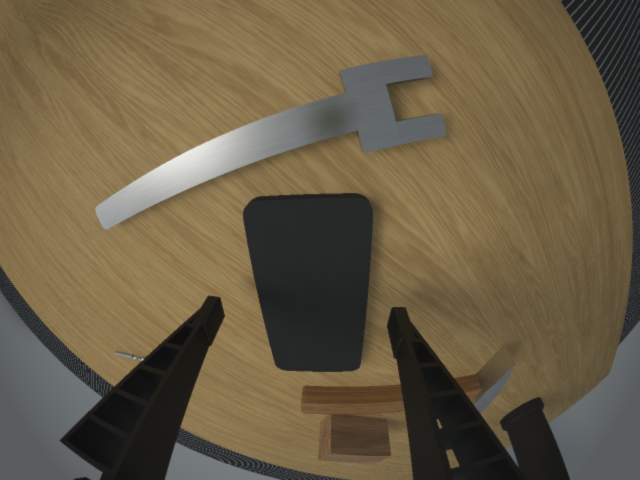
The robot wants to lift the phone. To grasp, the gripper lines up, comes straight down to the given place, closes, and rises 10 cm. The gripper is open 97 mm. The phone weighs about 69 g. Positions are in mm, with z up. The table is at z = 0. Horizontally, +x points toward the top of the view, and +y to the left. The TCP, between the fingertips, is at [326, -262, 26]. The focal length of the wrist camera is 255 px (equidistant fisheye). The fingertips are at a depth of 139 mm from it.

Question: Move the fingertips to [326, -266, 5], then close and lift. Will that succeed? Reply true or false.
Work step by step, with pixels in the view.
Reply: Open fingertips: [239, 287] and [388, 295]
Their height above the table: 5 mm
Way in: clear.
The fingers overlap it by 4 mm from their tips.
Width at the pads: 69 mm
Once gripped, the pads press on it head-on.
Weight: about 69 g
Center of mass: [313, 304], 11 mm horizontally from the middle of where it's gripped
The pads can hold that.
Answer: true
